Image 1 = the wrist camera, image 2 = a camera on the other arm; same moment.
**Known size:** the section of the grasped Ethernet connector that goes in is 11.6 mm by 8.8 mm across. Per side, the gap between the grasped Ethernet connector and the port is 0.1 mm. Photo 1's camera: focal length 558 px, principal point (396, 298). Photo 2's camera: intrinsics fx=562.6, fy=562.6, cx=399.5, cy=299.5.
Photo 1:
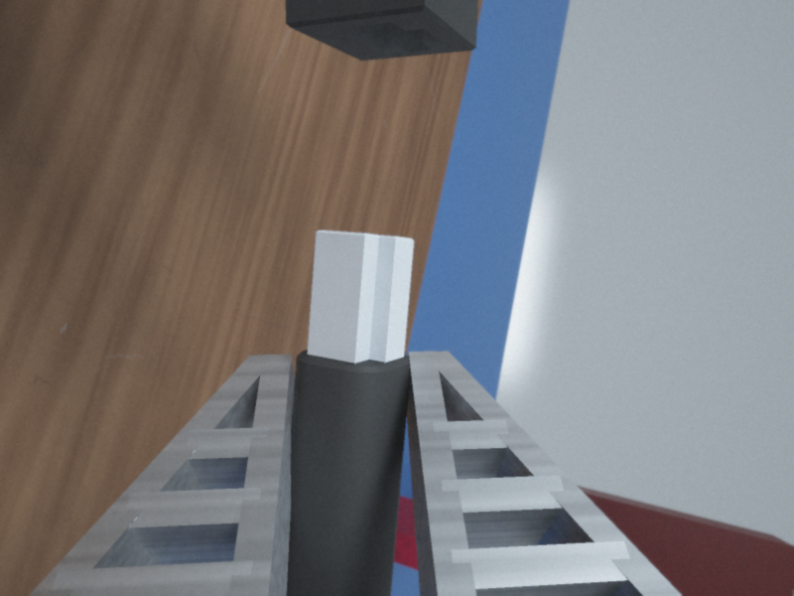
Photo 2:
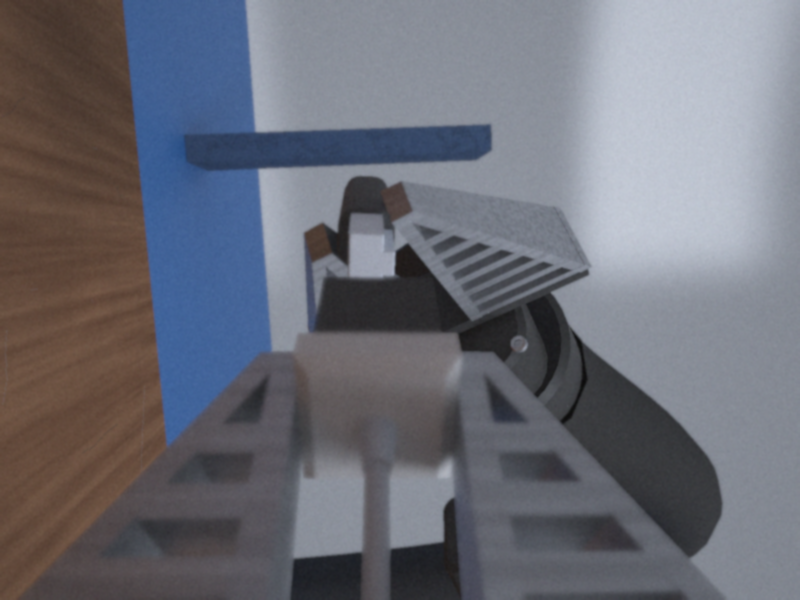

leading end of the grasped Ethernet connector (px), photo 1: (365, 234)
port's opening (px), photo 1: (387, 40)
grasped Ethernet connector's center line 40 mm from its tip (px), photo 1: (340, 544)
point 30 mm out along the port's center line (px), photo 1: (383, 295)
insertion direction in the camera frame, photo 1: [0.02, -0.98, -0.18]
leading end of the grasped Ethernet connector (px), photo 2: (365, 262)
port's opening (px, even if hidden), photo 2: (378, 323)
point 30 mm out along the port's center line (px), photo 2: (378, 244)
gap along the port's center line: 22 mm
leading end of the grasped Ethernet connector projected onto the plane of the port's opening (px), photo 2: (362, 325)
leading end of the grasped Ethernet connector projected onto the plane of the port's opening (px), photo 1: (366, 41)

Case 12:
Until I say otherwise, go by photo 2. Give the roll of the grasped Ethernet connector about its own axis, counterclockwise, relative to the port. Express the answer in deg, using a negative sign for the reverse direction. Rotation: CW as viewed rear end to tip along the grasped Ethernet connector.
2

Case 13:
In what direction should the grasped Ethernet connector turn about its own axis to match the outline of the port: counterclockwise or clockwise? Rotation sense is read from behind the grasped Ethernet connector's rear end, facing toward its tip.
clockwise

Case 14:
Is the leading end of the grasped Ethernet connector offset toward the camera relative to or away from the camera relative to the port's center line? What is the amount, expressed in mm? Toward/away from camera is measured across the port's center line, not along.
0 mm

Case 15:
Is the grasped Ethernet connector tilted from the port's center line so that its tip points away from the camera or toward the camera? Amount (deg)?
toward, 7°

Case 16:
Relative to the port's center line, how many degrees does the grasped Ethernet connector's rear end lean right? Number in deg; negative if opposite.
-1

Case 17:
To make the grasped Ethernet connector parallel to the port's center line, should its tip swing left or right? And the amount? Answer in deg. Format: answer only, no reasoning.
left, 1°

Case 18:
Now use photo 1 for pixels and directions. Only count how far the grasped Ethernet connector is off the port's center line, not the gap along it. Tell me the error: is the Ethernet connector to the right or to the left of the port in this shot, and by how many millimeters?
To the left, 2 millimeters
